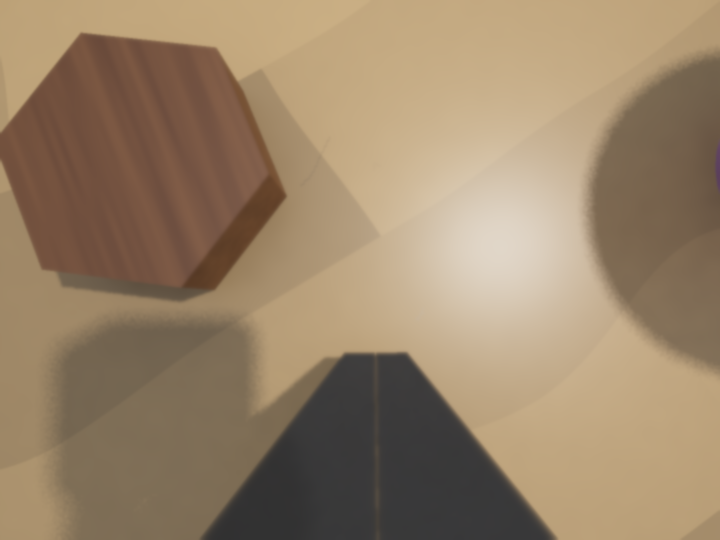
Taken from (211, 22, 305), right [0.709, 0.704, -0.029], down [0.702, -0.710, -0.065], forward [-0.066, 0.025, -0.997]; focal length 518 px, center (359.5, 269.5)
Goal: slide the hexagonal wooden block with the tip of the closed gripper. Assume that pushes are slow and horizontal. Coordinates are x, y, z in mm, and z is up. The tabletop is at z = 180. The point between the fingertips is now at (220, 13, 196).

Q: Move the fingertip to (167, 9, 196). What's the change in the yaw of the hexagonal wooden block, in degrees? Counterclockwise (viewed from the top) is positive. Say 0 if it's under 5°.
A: 0

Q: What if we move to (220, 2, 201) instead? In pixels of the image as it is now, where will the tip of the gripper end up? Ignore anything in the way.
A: (333, 409)

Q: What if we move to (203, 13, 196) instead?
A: (318, 306)
